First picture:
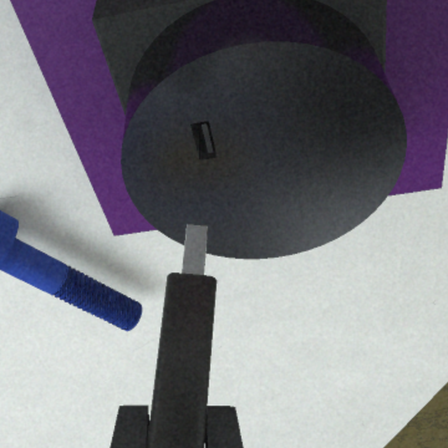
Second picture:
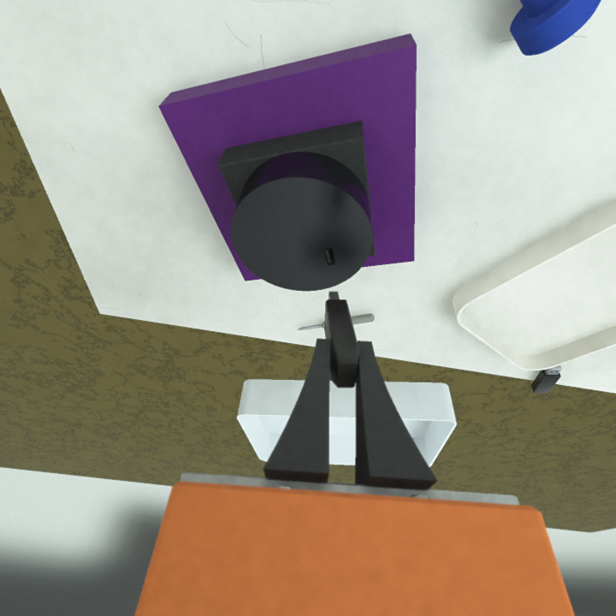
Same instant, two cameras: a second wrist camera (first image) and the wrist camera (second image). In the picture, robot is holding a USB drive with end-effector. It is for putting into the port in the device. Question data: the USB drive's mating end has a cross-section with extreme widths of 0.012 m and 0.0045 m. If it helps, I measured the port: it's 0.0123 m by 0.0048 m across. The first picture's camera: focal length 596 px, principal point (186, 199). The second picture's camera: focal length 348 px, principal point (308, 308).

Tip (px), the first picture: (197, 236)
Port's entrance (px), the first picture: (204, 141)
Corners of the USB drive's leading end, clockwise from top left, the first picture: (186, 223), (208, 225), (206, 248), (186, 246)
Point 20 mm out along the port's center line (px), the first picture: (205, 194)
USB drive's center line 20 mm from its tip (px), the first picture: (188, 325)
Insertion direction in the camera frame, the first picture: [0.00, -0.70, 0.72]
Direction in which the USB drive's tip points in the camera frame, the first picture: [0.10, -0.87, 0.48]
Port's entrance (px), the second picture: (329, 257)
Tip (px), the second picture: (332, 301)
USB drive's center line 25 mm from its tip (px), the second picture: (338, 331)
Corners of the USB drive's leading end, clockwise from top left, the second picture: (328, 290), (338, 290), (336, 311), (327, 311)
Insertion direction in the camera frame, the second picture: [0.06, -0.76, 0.65]
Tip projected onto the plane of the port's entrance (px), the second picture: (333, 257)
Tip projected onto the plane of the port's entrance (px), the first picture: (195, 141)
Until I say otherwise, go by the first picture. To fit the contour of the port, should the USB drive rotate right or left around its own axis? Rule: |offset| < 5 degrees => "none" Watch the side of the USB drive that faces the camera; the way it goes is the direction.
Left
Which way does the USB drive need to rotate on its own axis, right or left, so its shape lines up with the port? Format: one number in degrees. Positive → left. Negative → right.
13
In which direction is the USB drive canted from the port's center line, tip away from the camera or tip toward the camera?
Toward
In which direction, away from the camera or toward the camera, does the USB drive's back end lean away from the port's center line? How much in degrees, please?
Away, 17 degrees
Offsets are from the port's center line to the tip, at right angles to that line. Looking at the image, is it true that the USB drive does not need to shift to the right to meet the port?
No
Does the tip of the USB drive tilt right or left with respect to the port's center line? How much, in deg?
Right, 6 degrees
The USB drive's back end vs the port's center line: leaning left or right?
Left
